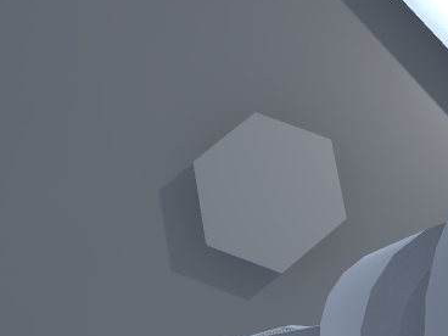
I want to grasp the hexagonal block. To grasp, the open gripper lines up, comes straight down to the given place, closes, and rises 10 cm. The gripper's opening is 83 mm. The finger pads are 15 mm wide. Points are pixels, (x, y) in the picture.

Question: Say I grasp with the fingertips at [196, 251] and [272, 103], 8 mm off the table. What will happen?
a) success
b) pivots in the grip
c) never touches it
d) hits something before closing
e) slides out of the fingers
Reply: a
